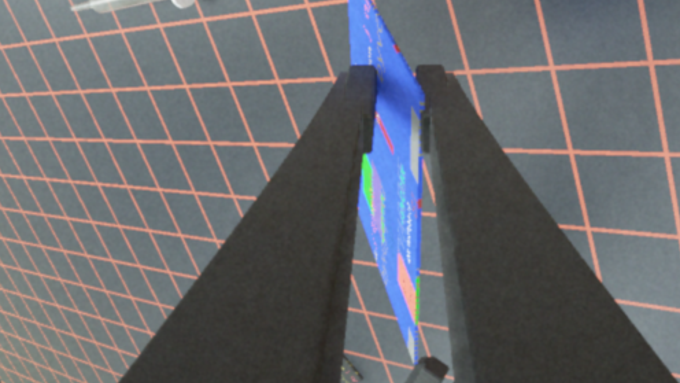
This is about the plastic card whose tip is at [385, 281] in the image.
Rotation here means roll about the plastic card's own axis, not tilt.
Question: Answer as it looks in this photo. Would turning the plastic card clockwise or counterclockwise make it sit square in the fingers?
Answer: Clockwise

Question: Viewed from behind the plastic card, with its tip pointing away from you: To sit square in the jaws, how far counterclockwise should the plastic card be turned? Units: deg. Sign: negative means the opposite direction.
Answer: -17.1

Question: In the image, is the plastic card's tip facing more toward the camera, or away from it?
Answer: Away

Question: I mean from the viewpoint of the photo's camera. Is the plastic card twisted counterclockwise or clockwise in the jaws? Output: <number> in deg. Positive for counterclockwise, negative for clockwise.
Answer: 17.1
